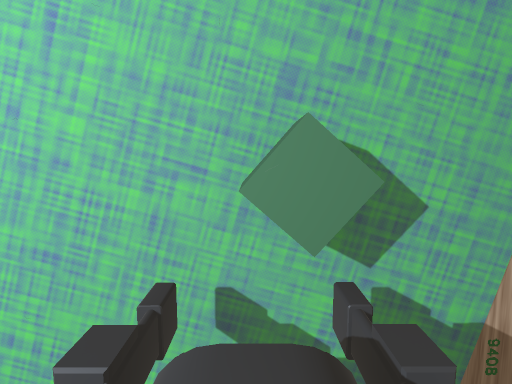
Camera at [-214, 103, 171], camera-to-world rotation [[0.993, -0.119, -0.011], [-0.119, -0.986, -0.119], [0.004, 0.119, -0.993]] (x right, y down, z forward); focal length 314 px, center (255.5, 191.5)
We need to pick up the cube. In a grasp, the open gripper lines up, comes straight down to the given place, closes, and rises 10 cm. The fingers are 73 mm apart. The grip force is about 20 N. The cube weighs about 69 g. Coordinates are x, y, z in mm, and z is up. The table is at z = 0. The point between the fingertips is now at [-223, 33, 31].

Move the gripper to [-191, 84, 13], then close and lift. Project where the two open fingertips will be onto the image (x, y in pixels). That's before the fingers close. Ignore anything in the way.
[233, 186] and [377, 186]

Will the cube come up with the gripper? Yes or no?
Yes

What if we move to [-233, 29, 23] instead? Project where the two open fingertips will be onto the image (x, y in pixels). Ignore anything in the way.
[161, 310] and [309, 309]
